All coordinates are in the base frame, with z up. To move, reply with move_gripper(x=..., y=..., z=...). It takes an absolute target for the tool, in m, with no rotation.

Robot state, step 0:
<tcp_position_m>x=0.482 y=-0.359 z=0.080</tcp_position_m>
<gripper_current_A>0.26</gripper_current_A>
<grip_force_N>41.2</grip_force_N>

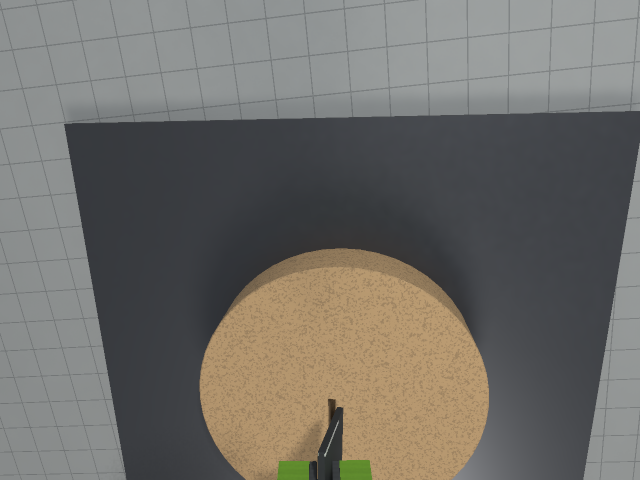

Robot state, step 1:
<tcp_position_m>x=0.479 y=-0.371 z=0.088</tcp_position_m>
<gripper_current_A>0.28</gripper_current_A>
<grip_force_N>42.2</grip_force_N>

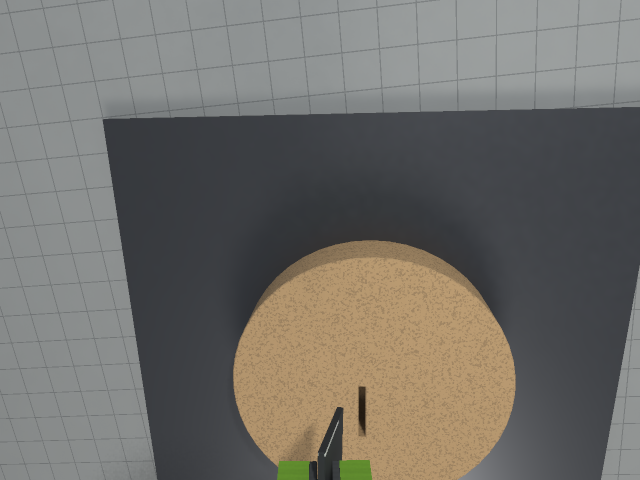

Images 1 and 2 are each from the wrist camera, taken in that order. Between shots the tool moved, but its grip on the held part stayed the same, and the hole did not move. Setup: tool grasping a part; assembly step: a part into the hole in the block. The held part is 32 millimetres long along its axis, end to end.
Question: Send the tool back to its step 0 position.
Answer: move_gripper(x=0.482, y=-0.359, z=0.080)
